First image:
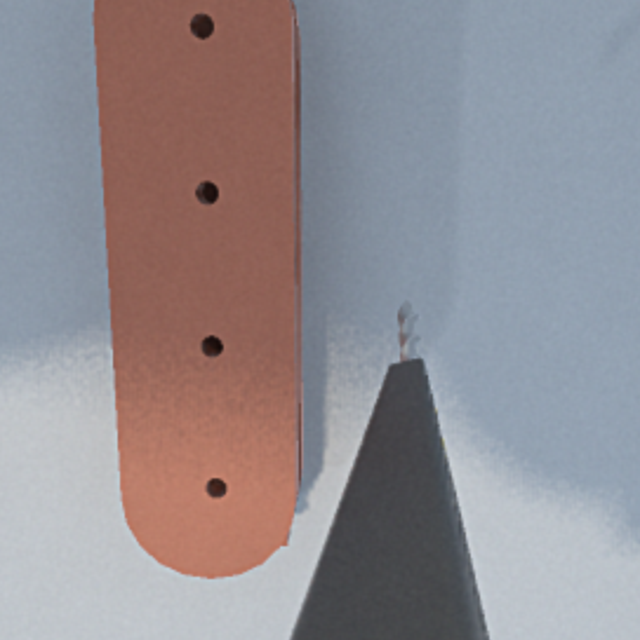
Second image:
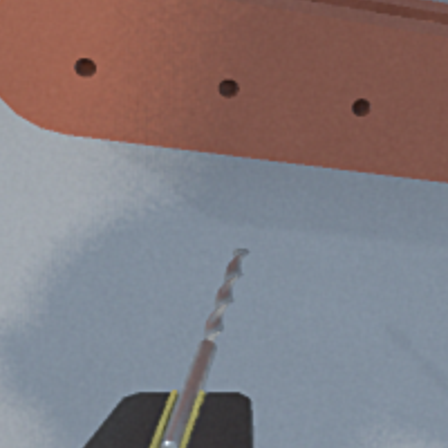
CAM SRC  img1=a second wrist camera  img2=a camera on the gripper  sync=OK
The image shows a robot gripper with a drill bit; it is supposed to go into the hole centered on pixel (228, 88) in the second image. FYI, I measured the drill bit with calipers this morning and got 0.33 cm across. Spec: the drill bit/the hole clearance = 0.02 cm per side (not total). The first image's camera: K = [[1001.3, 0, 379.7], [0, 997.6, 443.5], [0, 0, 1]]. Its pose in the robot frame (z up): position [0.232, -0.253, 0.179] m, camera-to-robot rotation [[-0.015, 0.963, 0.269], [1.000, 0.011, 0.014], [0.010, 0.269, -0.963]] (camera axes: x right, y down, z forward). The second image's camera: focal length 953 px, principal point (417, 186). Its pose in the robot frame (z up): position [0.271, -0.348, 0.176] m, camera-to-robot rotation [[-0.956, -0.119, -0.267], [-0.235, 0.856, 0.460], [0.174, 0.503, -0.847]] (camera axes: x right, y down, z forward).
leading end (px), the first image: (408, 310)
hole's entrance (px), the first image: (212, 346)
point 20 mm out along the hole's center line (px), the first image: (190, 371)
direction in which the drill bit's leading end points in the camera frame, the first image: [0.00, -0.46, 0.89]
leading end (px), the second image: (241, 251)
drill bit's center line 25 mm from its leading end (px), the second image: (213, 331)
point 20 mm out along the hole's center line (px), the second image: (229, 141)
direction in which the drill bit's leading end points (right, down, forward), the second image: [0.02, -0.46, 0.89]
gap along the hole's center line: 4.1 mm
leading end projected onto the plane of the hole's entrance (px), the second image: (241, 240)
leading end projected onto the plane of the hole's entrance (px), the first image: (407, 306)
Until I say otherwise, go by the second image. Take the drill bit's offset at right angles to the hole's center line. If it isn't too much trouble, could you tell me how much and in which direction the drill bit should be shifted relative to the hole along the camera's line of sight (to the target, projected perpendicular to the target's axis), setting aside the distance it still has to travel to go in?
31.7 mm toward the camera
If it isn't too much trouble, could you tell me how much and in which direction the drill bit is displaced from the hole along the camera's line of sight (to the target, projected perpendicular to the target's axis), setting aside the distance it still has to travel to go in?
31.7 mm away from the camera
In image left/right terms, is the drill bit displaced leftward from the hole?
No
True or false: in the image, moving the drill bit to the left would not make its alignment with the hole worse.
True
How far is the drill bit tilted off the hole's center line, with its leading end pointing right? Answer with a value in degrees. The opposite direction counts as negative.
12
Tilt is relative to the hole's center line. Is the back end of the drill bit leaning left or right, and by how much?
Left, 12°
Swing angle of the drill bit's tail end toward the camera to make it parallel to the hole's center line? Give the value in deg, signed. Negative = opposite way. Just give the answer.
-2
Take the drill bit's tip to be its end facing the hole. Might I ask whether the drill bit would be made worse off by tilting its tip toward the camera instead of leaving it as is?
No
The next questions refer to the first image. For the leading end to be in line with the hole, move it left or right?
left
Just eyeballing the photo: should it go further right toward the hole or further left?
It should go further left.
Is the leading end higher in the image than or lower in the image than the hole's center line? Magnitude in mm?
6.3 mm higher
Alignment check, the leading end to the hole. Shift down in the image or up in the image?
down
